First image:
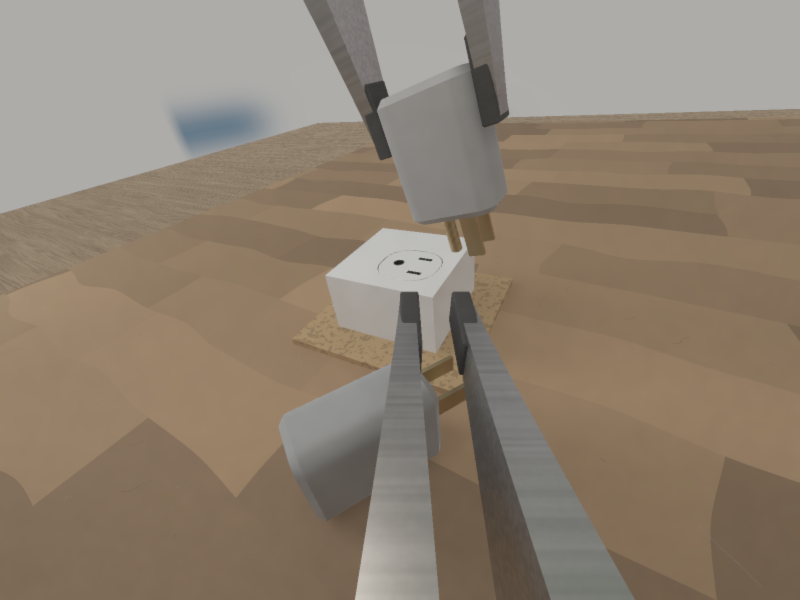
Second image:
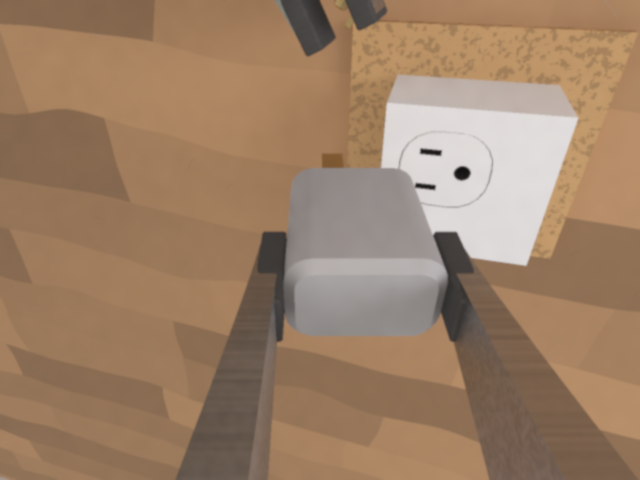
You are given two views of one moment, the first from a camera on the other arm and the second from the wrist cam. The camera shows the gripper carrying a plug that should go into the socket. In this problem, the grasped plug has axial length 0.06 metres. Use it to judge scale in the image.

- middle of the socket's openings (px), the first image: [410, 264]
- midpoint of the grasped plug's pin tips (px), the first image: [470, 249]
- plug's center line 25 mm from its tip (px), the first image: [454, 188]
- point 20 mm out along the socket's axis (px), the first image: [405, 224]
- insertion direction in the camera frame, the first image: [0.11, 0.81, 0.58]
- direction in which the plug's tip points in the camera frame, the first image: [0.33, 0.83, 0.45]
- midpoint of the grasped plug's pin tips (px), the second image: [347, 173]
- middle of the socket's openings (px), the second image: [443, 171]
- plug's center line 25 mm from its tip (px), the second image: [352, 215]
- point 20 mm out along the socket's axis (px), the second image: [441, 201]
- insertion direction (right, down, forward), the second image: [0.25, -0.58, 0.78]
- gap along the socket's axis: 13 mm
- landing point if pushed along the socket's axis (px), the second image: [355, 155]
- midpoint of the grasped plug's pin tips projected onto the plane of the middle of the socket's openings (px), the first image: [470, 277]
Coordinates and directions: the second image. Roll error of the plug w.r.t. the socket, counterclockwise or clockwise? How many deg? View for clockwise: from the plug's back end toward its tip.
0°
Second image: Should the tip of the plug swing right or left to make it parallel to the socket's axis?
right
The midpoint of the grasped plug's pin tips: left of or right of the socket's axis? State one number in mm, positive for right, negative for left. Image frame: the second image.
-30
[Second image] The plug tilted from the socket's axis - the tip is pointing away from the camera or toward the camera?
away
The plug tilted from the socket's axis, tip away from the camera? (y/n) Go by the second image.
yes
